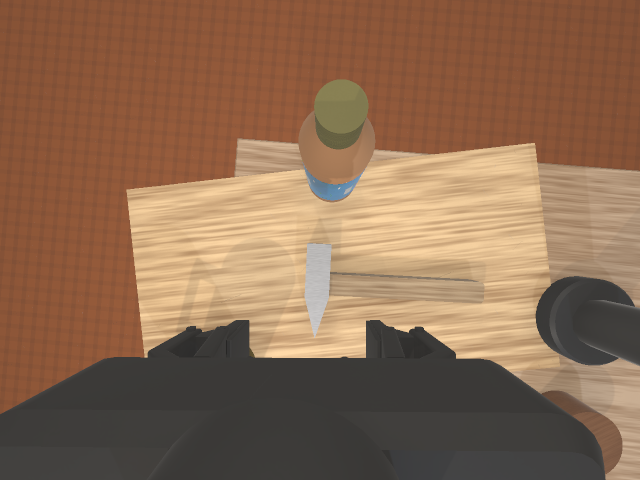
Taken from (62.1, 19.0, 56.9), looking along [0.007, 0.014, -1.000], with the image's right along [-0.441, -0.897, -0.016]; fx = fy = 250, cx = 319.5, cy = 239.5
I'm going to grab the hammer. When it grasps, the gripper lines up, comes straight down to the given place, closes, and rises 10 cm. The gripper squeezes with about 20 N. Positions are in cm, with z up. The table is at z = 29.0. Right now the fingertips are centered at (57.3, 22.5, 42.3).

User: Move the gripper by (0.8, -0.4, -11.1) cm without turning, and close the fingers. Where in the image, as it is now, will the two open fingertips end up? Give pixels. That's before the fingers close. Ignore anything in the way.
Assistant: (282, 287) and (347, 287)

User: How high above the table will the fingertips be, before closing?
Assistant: 2.2 cm

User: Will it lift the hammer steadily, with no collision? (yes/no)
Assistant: yes
